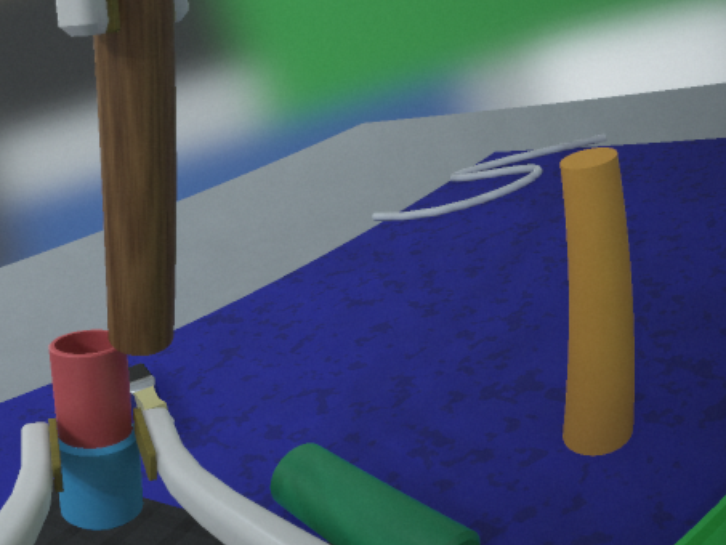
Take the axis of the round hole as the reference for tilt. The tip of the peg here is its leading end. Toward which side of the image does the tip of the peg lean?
Left
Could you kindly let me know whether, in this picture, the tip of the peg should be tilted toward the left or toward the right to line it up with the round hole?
The tip should be tilted toward the right.
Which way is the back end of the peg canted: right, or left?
It's canted right.
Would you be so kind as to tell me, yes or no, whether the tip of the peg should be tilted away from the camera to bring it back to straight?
No
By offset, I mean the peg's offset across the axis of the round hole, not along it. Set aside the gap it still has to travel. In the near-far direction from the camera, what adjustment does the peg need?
Move it farther from the camera.
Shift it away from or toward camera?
Away
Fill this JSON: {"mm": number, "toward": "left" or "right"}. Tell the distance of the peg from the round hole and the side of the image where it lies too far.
{"mm": 13, "toward": "right"}
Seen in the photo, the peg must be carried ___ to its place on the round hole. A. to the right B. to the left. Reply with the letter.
B
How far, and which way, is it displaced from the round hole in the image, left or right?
13 mm right
